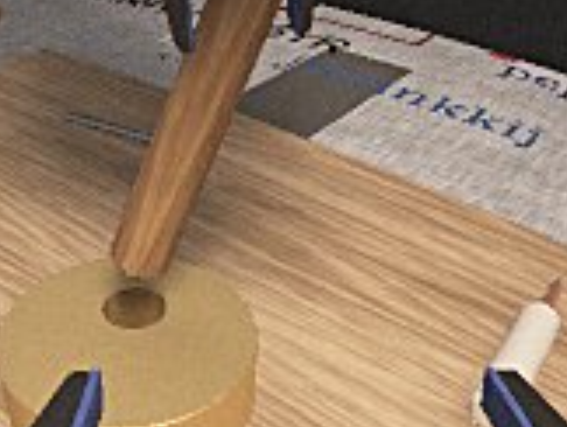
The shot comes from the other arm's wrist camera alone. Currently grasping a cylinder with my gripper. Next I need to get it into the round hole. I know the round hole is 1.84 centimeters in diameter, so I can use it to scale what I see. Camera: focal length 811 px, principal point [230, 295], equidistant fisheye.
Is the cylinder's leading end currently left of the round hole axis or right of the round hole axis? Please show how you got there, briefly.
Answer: Tip at [137, 262], round hole at [134, 307]
Gap along the axis ≈ 14.7 mm
Pushed straight in, it lands at [140, 304]
Its miss has a component of 6.4 px right
Scale that way ≈ 3.54 px/mm
Offset = 6.4 / 3.54 = 1.8 mm
=> Right

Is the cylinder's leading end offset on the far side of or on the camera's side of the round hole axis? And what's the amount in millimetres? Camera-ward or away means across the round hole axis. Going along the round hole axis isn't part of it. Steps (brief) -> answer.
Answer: Tip at [137, 262], round hole at [134, 307]
Gap along the axis ≈ 14.7 mm
Pushed straight in, it lands at [140, 304]
Its miss has a component of 2.4 px away from the camera
Scale that way ≈ 2.23 px/mm
Offset = 2.4 / 2.23 = 1.1 mm
=> Far side, 1.1 mm

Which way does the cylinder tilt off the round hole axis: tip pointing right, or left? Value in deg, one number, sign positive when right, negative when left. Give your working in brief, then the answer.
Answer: Tip at [137, 262]
50 mm back along its center line: [203, 99]
If it were straight, that would be at [126, 93]
The difference has a component of 76.6 px right
At about 4.15 px/mm, that's 76.6 / 4.15 = 18.5 mm
Its top leans asin(18.5 / 50) = 22° that way, so its tip points left
=> -22

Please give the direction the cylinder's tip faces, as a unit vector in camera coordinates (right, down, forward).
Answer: [-0.37, 0.78, 0.50]
